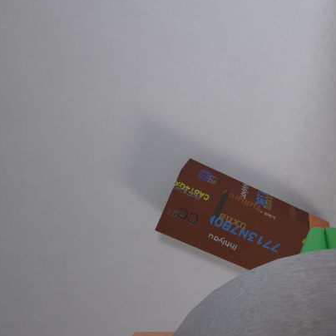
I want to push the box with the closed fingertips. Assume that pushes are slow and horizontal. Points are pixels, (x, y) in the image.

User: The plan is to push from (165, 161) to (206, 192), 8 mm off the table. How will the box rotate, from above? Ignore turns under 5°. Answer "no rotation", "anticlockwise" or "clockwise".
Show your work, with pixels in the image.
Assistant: In the image, it goes mostly right.
The center of mass is at (245, 226).
The push's line passes through the center of mass.
Pushing right, through the center of mass, slides it with almost no turn.
Answer: no rotation
